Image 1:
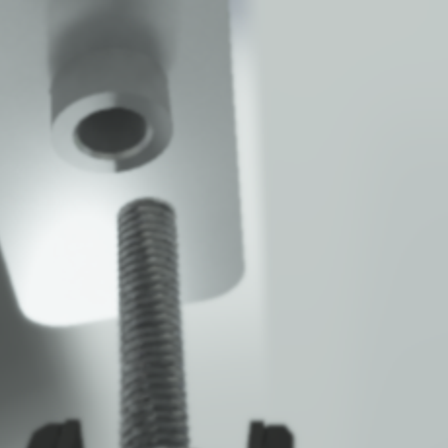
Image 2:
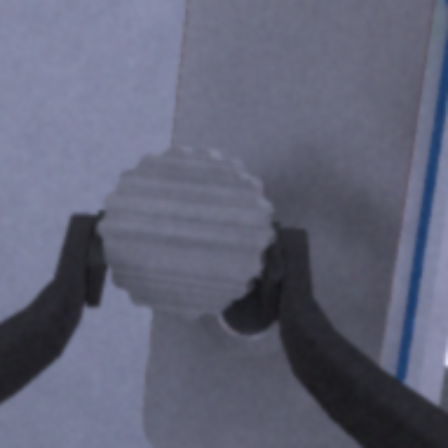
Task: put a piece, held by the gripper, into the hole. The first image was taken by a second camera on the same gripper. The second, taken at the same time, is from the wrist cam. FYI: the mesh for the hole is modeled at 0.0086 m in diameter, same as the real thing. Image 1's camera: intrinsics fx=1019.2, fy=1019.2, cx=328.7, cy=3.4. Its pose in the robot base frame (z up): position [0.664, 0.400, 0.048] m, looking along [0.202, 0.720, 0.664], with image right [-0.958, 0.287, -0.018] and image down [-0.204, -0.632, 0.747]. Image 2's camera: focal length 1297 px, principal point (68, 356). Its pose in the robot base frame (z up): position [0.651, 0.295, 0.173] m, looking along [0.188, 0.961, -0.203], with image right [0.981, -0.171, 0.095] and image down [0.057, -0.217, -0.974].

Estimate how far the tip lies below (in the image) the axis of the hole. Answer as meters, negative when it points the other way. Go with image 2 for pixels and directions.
-0.0132

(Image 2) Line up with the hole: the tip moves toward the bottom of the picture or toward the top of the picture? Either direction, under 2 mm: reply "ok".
down

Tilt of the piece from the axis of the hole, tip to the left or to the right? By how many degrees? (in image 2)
left, 2.5°

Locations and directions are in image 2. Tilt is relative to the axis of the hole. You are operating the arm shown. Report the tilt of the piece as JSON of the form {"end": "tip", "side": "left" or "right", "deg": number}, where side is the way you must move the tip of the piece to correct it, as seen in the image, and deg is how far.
{"end": "tip", "side": "right", "deg": 2.5}

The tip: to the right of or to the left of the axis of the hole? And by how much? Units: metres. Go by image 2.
left, 0.0013 m

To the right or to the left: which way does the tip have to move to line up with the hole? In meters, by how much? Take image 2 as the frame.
right, 0.0013 m
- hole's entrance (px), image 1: (112, 134)
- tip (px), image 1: (146, 213)
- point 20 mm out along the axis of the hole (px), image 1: (121, 270)
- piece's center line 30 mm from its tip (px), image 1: (154, 439)
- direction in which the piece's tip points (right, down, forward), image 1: [-0.16, -0.67, 0.72]
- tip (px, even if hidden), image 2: (238, 216)
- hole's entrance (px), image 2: (248, 307)
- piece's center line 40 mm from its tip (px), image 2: (185, 233)
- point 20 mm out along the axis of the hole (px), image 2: (220, 326)
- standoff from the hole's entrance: 0.0028 m
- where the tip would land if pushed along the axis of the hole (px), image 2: (241, 214)
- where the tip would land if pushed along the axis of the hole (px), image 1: (144, 196)
